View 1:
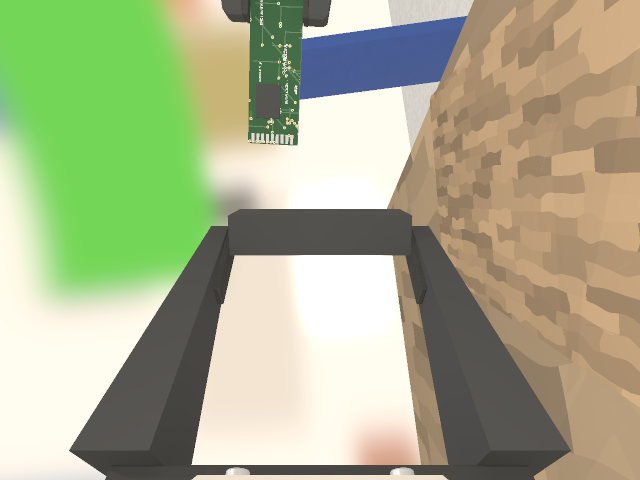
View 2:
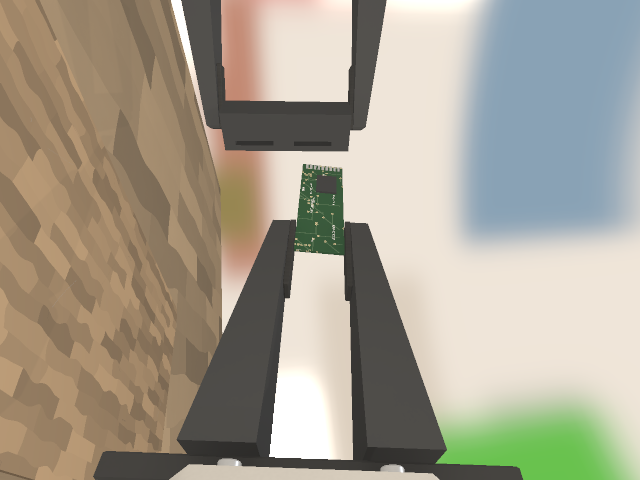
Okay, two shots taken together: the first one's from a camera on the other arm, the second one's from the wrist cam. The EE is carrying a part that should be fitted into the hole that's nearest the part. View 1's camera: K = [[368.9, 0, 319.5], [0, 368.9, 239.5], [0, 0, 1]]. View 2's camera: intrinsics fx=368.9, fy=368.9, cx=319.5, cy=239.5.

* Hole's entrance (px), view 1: (285, 210)
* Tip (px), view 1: (272, 144)
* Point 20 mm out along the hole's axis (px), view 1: (285, 162)
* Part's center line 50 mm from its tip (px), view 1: (276, 10)
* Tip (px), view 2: (322, 166)
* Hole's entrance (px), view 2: (312, 143)
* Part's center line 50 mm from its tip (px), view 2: (319, 233)
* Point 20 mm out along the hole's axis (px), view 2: (313, 163)
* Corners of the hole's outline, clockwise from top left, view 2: (293, 141), (331, 141), (331, 146), (293, 145)
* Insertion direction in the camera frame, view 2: [-0.03, -0.71, 0.71]
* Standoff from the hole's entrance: 27.5 mm
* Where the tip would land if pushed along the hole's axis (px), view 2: (320, 139)
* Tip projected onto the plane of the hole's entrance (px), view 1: (274, 210)
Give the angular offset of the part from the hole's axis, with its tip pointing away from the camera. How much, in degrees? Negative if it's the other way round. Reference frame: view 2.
0
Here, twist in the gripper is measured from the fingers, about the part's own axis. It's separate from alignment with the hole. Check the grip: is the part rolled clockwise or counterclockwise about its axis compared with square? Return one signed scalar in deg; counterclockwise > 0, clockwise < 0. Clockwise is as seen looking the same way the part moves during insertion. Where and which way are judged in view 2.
-4
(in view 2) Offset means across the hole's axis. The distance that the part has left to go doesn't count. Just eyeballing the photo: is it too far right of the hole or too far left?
It's too far right.
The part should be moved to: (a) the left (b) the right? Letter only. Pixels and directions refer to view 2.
a
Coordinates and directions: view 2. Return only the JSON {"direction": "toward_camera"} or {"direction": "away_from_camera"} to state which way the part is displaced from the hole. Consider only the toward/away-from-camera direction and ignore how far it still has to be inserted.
{"direction": "toward_camera"}
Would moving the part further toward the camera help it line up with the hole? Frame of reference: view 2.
No
